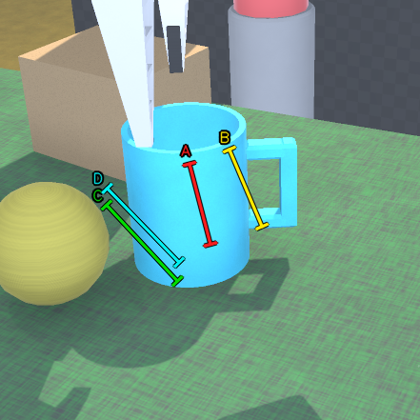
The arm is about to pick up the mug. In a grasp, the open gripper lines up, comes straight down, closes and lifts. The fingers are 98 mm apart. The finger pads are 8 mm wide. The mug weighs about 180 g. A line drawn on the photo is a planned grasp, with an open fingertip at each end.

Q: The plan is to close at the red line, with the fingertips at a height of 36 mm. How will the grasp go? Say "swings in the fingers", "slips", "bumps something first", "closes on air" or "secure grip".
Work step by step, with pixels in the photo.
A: Open fingertips: (189, 163) and (210, 244)
Way in: clear.
The fingers overlap it by 47 mm from their tips.
Width at the pads: 67 mm
Once gripped, the pads press on it about 10° from head-on.
Weight: about 180 g
Center of mass: (199, 201), 1 mm horizontally from the middle of where it's gripped
The pads can hold that.
Answer: secure grip
